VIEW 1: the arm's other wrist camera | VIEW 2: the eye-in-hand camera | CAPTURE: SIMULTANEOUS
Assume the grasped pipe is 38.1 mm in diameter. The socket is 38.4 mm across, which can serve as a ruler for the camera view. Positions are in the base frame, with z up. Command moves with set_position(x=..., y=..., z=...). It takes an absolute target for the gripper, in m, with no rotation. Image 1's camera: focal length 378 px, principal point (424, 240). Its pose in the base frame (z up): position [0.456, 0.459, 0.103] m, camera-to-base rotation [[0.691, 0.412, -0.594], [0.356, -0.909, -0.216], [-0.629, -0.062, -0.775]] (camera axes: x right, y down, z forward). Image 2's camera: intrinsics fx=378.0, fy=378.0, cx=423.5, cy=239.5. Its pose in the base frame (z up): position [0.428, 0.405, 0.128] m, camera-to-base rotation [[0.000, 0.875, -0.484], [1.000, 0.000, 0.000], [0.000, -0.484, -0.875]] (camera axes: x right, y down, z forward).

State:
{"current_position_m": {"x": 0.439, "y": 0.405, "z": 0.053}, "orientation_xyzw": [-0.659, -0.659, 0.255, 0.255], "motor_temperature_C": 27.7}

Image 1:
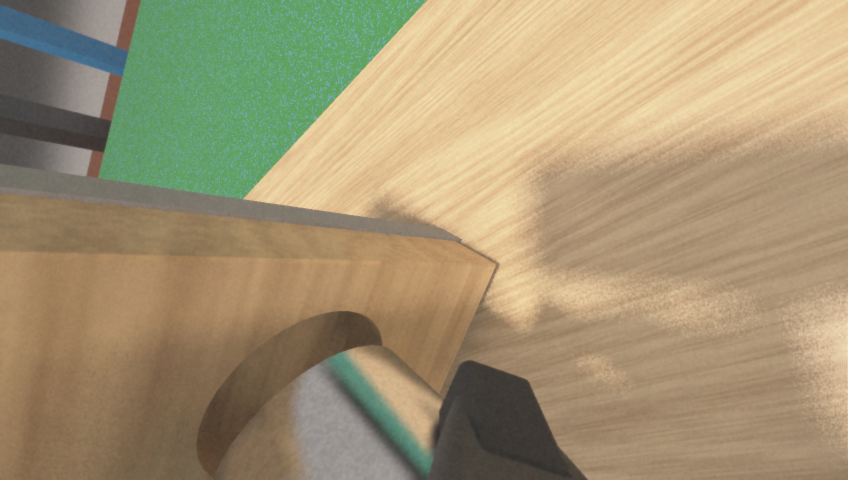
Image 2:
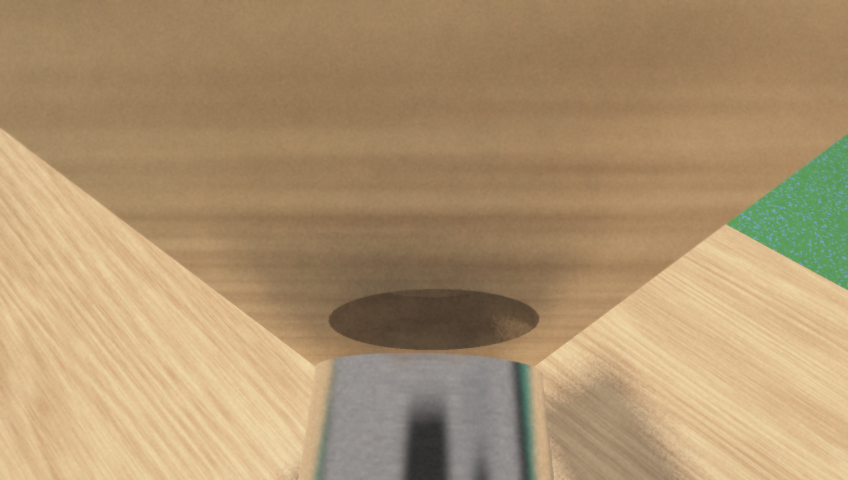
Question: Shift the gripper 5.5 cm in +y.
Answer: set_position(x=0.439, y=0.460, z=0.053)

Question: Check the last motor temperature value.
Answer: 27.7 C

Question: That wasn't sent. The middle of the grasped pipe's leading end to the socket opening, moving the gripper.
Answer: set_position(x=0.430, y=0.406, z=0.052)
